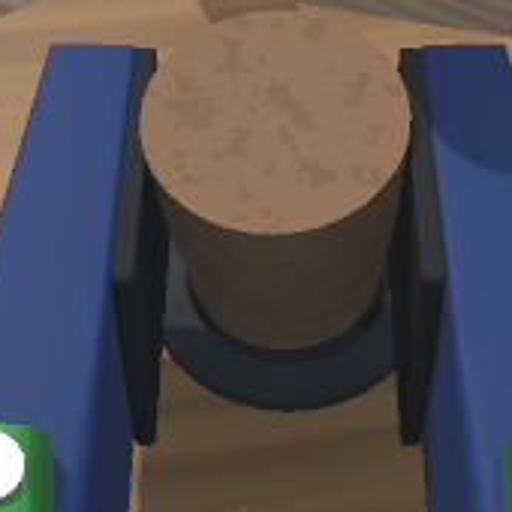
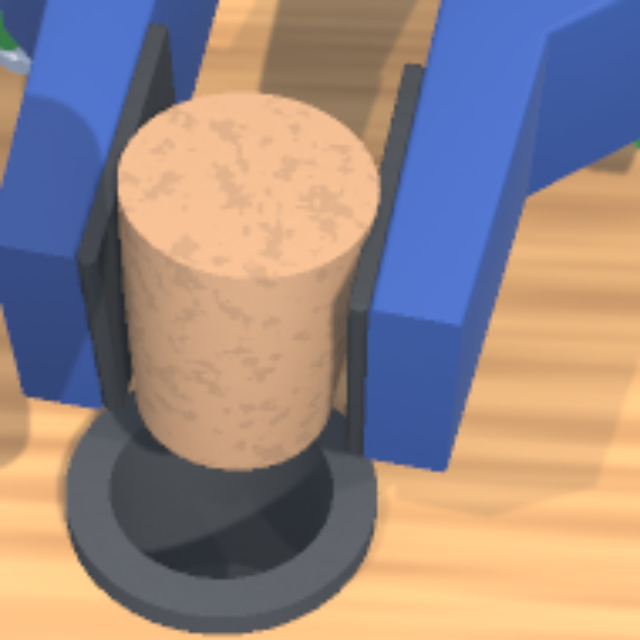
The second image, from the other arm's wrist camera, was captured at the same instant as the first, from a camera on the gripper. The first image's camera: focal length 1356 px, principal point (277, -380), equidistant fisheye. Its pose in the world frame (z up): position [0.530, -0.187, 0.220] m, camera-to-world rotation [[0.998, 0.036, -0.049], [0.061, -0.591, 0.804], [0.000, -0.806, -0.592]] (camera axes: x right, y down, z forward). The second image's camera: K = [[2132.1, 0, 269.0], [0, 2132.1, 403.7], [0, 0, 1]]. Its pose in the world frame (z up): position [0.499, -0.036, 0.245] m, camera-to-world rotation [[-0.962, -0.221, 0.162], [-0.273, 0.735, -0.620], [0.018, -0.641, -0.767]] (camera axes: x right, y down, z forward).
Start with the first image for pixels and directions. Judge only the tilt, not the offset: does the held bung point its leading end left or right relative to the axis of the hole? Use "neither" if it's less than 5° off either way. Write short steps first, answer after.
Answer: Leading end at (286, 265)
20 mm back along its center line: (276, 136)
If it were straight, that would be at (287, 136)
The difference has a component of 11.5 px left
At about 14.73 px/mm, that's 11.5 / 14.73 = 0.8 mm
Its upper end leans asin(0.8 / 20) = 2° that way, so its leading end points right
So: neither
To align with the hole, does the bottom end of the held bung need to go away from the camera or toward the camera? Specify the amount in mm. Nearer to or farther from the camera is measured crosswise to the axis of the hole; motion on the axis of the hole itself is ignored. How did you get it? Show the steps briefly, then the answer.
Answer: The first image: leading end at (286, 265), hole at (288, 271)
The second image: leading end at (234, 392), hole at (221, 487)
Let g be the gap along the axis, d the offset away from the first image's camera, and s the offset to the right in the first image
s ≈ -0.2 mm
In the first image it looks 0.6 mm out along the axis: 0.44 g + 0.9 d = 0.6
In the second image it looks 7.3 mm out along the axis: 0.61 g - 0.77 d + 0.19 s = 7.3
Solving: g = 8.0 mm, d = -3.2 mm
So: away, 3.2 mm
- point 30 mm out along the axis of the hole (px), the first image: (291, 81)
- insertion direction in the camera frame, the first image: [0.00, 0.81, 0.59]
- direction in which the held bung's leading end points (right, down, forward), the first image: [0.04, 0.81, 0.59]
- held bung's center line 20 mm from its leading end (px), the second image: (246, 208)
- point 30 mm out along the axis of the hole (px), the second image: (222, 217)
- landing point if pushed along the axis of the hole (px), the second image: (233, 456)
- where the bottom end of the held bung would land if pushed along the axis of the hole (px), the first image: (285, 305)
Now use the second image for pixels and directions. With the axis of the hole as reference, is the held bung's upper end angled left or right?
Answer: right
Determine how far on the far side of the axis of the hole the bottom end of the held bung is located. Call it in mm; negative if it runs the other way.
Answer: 3.1
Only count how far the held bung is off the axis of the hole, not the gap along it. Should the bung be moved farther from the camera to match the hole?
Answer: No
